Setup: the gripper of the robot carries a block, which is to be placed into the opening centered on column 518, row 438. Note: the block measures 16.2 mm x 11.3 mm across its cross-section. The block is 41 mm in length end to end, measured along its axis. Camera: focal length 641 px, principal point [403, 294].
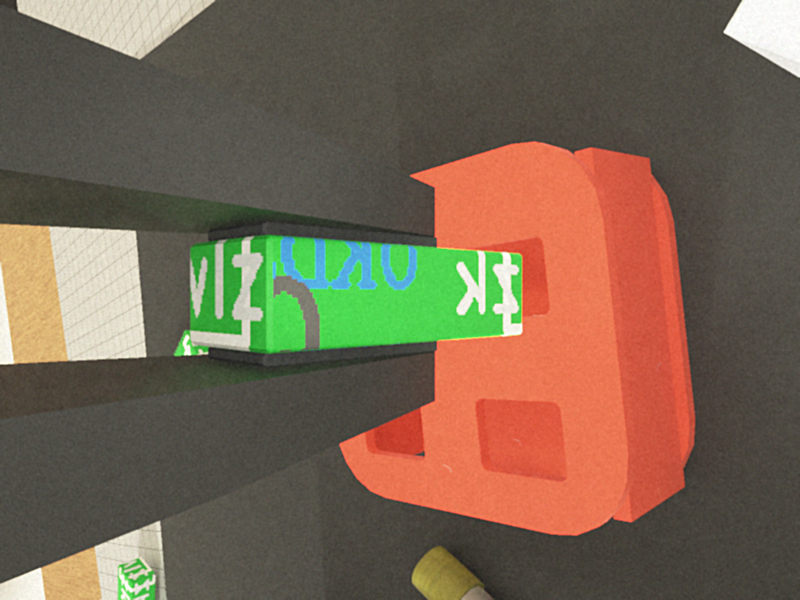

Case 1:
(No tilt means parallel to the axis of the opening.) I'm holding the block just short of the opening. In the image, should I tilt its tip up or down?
Up
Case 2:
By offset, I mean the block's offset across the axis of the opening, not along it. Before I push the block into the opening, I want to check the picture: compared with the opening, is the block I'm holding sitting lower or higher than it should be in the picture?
higher
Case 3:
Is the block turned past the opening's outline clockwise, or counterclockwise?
clockwise
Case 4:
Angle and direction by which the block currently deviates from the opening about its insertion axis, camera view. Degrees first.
4.7° clockwise
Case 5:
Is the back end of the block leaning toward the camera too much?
Yes
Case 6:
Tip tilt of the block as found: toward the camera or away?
As found, the tip is tilted 1.6° away from the camera.
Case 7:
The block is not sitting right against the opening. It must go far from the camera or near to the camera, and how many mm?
Far from the camera, by 12 mm.
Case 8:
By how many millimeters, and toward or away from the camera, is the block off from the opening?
12 mm toward the camera.
